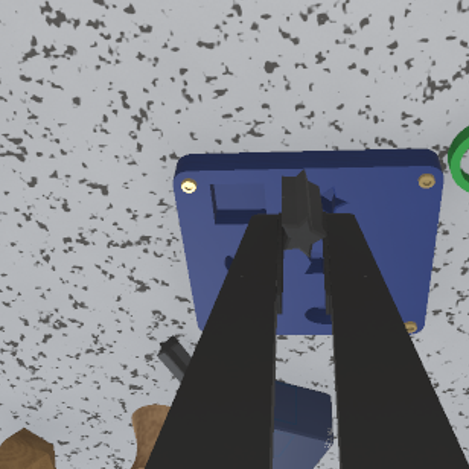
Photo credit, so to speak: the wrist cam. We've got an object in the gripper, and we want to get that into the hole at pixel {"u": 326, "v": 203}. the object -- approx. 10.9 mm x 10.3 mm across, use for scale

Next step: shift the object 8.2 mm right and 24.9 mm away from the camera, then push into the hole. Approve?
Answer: No. Swing the object's rear end 20.3° away from the camera, pivoting on its tip. Then make that move, and guide it straight in.
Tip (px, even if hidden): [298, 186]
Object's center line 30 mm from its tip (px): [301, 226]
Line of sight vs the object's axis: 19.2°
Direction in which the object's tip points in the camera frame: [0.06, -0.29, 0.95]
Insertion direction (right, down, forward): [0.06, -0.61, 0.79]
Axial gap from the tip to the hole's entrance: 21.1 mm
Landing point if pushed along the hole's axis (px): [298, 142]
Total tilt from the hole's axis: 20.4°
